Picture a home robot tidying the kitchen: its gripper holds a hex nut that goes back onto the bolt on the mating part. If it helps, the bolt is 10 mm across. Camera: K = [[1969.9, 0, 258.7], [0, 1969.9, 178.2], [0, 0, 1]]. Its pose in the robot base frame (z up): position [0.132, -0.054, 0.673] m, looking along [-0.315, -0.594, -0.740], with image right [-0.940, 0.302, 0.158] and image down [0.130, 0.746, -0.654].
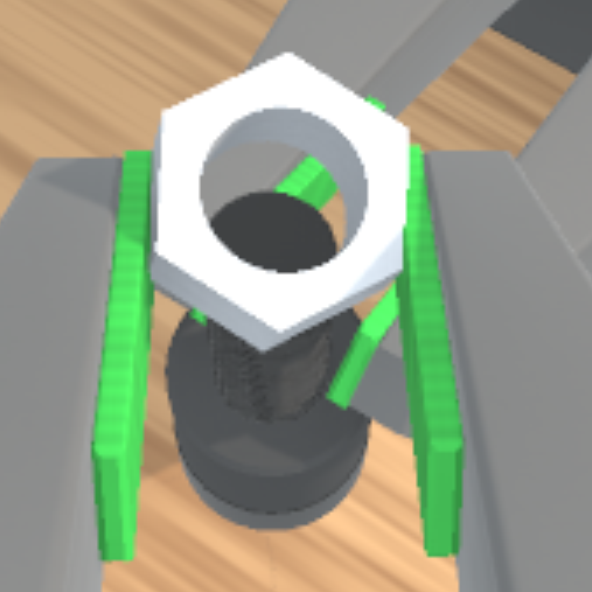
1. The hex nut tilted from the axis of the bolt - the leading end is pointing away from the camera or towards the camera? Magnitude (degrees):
Away, 6.4°
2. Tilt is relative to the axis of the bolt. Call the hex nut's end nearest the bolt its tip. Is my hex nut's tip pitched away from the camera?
Yes.
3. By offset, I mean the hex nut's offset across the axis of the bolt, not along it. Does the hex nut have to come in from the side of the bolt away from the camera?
Yes
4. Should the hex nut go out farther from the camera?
No
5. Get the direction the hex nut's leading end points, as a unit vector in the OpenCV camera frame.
[-0.13, 0.24, 0.96]
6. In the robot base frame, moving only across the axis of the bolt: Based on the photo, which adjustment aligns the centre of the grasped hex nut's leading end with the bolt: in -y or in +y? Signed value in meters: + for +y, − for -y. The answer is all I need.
0.0015
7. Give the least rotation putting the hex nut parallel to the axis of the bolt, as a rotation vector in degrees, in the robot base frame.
[8, 5, -4]
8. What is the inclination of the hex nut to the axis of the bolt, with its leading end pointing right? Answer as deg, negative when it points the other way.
-7.9
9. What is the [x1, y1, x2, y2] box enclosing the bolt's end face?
[198, 190, 336, 320]
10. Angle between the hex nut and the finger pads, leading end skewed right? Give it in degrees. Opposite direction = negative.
-7.9
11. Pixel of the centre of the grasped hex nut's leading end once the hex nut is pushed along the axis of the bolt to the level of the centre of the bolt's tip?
(267, 231)
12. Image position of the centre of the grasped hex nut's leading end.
(266, 218)
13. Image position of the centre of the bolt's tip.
(267, 254)
